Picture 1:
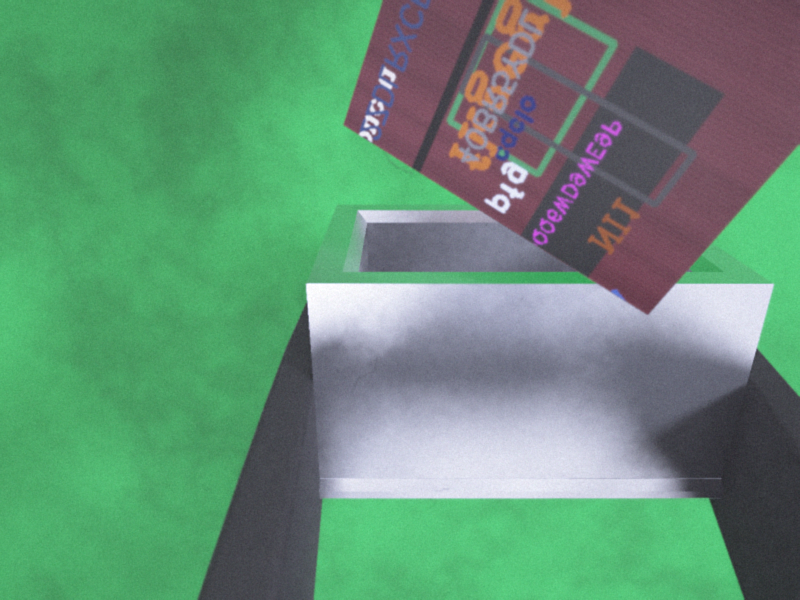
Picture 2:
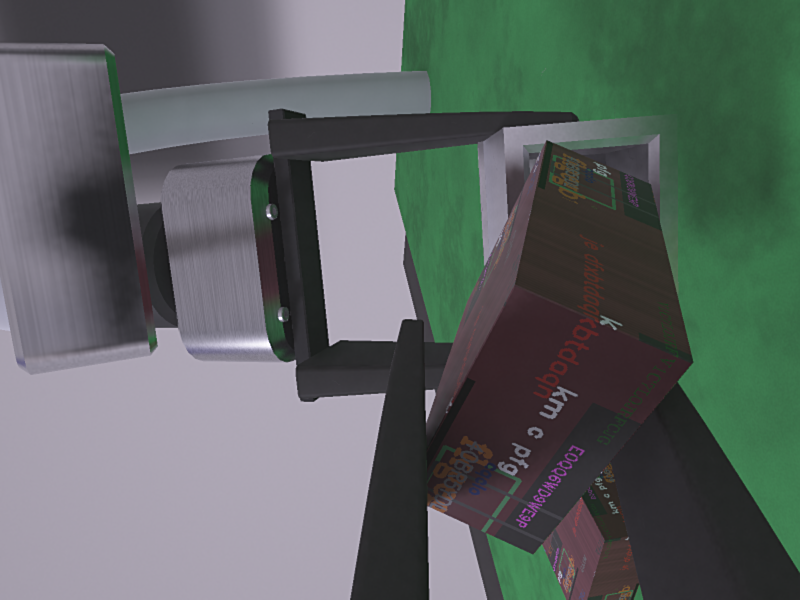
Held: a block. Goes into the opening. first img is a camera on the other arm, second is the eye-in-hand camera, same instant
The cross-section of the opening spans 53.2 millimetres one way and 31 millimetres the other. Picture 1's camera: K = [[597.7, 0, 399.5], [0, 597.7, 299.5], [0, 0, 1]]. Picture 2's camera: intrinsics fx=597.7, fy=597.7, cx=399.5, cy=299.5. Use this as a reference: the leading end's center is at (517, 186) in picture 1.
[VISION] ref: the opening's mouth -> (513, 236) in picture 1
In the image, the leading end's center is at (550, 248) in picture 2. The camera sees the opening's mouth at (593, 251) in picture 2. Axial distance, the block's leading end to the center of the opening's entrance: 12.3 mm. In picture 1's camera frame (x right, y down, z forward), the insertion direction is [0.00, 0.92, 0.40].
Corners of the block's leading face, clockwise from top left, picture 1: (342, 125), (421, 90), (671, 239), (647, 316)
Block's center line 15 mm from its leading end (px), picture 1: (570, 91)
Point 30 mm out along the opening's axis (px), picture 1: (527, 52)
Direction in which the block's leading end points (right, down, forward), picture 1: [-0.34, 0.70, 0.63]
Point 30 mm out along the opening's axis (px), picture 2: (640, 262)
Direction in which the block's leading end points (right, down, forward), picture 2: [0.26, -0.50, 0.82]
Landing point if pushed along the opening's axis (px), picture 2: (538, 244)
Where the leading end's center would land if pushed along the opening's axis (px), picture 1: (511, 265)

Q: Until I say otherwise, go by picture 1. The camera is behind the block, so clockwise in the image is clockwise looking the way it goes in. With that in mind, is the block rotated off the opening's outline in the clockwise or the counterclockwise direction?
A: It's rotated off in the clockwise direction.

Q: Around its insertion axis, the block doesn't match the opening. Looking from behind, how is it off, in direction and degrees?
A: Clockwise by 26°

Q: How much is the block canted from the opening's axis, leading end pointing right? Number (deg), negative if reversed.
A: -23

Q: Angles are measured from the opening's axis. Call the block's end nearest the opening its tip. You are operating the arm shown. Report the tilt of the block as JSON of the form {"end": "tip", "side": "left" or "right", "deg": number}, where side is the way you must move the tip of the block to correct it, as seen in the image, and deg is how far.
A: {"end": "tip", "side": "right", "deg": 23}

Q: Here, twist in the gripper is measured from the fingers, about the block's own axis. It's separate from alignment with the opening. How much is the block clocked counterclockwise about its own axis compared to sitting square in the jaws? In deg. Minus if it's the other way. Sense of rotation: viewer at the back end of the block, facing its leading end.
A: -18

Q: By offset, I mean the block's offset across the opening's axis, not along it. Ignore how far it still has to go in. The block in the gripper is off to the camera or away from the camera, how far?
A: To the camera, 14.9 mm.

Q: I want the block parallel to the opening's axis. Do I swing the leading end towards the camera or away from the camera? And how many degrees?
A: 14° towards

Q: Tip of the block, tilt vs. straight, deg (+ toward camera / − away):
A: -14°
